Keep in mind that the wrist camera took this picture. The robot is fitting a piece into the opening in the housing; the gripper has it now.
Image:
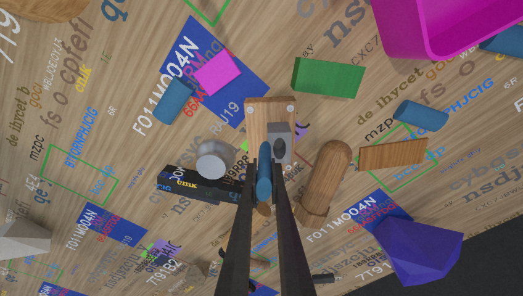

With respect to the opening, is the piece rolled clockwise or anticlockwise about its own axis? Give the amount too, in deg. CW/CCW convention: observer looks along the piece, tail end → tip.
Clockwise, 7°

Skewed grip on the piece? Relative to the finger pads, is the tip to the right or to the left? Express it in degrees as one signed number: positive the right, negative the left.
2

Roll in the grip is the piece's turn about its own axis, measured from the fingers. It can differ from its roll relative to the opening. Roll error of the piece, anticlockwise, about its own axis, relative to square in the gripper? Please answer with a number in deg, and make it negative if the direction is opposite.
-4

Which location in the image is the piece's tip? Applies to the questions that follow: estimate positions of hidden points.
(265, 151)

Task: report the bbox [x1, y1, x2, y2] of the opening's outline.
[273, 137, 285, 159]

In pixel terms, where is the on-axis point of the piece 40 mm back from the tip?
(263, 184)

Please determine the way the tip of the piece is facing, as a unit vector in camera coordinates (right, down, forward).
[0.03, -0.50, 0.87]

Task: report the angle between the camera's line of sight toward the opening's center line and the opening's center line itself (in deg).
29°

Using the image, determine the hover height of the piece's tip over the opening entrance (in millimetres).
0.5 mm

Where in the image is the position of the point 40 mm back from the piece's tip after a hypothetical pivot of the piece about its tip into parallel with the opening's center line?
(265, 182)

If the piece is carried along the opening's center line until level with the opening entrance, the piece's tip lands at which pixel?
(265, 151)

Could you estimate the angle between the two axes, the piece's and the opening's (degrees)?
2°
